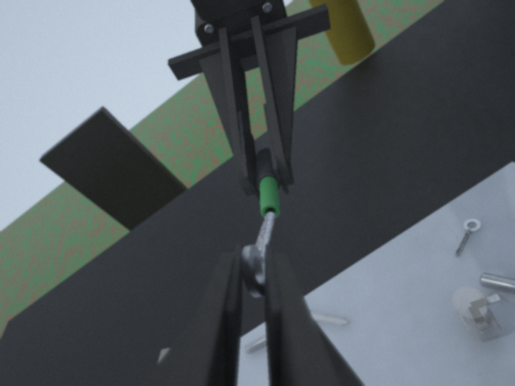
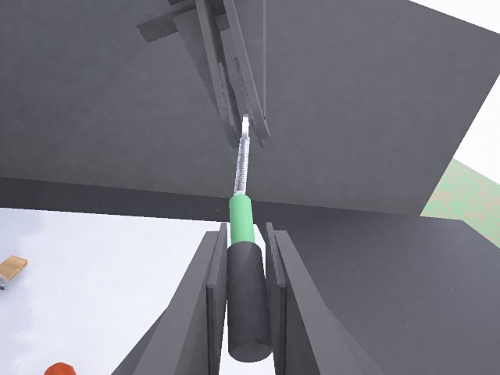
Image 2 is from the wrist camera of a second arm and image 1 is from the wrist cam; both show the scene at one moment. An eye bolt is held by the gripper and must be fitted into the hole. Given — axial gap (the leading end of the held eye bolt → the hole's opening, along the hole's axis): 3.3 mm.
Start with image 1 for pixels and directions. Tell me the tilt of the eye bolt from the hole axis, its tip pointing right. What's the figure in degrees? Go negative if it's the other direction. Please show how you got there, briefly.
Tip at (270, 216)
30 mm back along its center line: (257, 261)
If it were straight, that would be at (274, 273)
The difference has a component of 16.7 px left
At about 3.5 px/mm, that's 16.7 / 3.5 = 4.8 mm
Its tail end leans asin(4.8 / 30) = 9° that way, so its tip points right
Answer: +9
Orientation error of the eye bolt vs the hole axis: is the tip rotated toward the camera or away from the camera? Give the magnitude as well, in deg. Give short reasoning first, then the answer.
Tip at (270, 216)
30 mm back along its center line: (257, 261)
If it were straight, that would be at (274, 273)
The difference has a component of 11.1 px toward the camera
At about 2.72 px/mm, that's 11.1 / 2.72 = 4.1 mm
Its tail end leans asin(4.1 / 30) = 8° that way, so its tip points away from the camera
Answer: 8° away
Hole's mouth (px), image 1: (270, 212)
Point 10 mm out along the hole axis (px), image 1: (271, 227)
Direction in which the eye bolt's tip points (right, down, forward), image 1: [0.16, -0.36, 0.92]
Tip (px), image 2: (239, 195)
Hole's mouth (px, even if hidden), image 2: (239, 201)
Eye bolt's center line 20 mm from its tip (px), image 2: (243, 155)
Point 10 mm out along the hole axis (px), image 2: (238, 183)
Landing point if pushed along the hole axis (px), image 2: (239, 201)
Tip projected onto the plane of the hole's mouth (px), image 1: (270, 212)
